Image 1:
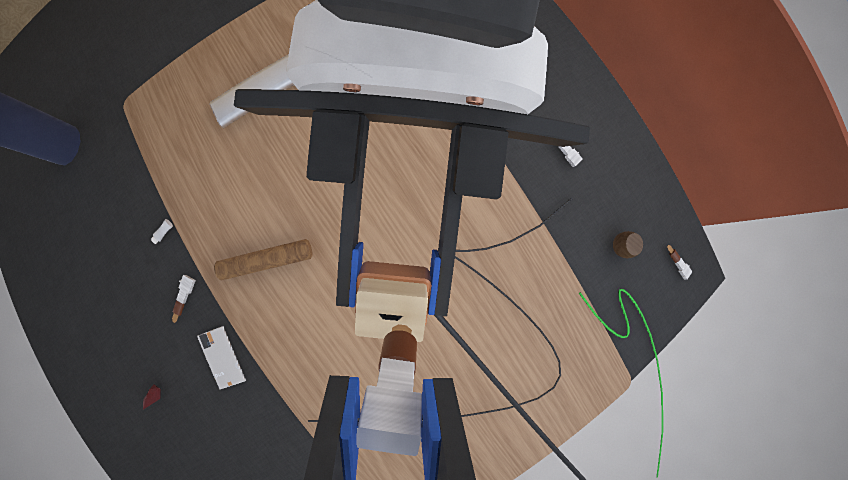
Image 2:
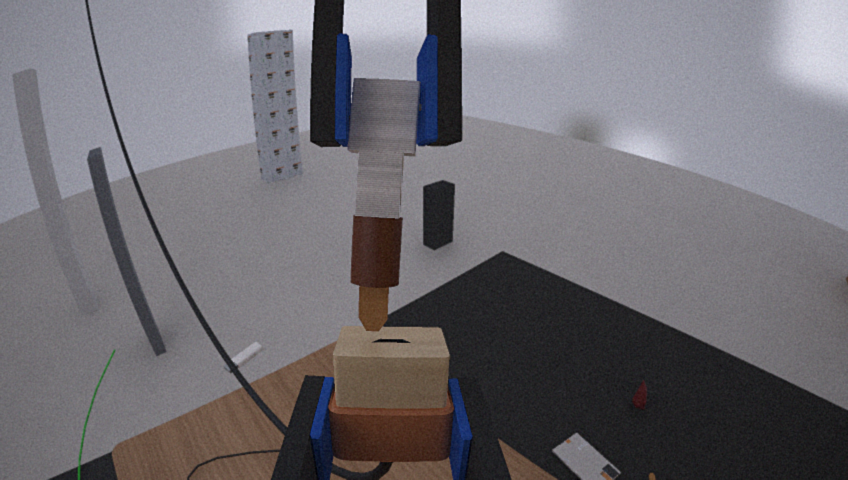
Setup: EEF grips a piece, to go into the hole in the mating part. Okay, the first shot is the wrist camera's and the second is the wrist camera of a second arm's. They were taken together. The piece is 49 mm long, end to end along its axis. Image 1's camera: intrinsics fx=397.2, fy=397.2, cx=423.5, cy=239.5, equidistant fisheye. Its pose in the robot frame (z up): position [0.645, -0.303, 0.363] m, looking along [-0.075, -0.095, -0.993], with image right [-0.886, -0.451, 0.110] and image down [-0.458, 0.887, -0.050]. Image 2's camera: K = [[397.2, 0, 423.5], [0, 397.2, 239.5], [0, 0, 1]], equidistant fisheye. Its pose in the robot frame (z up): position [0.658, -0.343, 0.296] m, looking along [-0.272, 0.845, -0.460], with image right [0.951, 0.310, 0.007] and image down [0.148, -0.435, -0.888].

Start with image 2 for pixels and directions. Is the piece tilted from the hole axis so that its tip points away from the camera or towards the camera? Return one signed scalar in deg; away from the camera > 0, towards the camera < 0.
-2

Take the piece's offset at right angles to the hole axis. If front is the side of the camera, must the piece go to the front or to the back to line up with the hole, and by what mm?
To the front, 1.7 mm.

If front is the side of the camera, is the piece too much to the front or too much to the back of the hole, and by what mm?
Too much to the back, 1.7 mm.

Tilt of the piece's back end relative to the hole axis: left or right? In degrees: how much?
Right, 2 degrees

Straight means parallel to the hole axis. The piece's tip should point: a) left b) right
b

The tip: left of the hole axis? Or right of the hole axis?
Left

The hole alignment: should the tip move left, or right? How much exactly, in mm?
Right, 3.8 mm

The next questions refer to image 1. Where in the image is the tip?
(402, 325)

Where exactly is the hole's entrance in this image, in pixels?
(390, 317)

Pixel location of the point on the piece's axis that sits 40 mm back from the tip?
(391, 414)

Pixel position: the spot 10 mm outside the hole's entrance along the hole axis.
(388, 333)

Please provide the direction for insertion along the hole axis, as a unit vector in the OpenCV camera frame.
[-0.03, -0.27, 0.96]

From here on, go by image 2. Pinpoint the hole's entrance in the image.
(391, 340)

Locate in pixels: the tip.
(372, 330)

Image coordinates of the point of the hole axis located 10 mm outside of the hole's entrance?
(392, 292)

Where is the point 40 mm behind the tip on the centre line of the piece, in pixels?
(384, 127)

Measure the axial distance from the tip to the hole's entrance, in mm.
1.4 mm

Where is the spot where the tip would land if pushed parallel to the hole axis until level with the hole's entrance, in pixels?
(372, 337)

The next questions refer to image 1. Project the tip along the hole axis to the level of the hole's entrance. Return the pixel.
(402, 323)

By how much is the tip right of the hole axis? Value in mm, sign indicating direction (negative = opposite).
3.8
